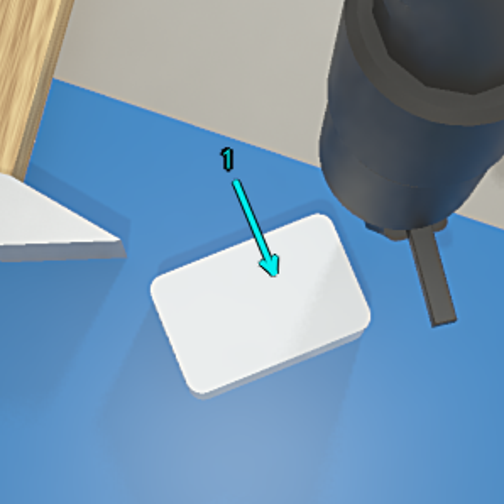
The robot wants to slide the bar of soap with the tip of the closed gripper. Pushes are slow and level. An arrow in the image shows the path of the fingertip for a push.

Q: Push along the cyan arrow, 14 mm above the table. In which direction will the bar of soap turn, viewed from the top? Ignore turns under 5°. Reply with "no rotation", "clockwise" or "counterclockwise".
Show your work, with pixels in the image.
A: The push goes from (236, 182) to (273, 272).
In the image, it goes mostly down.
The center of mass is at (259, 308).
The push's line passes right of the center of mass.
Pushing down, right of the center of mass, turns it clockwise.
Answer: clockwise
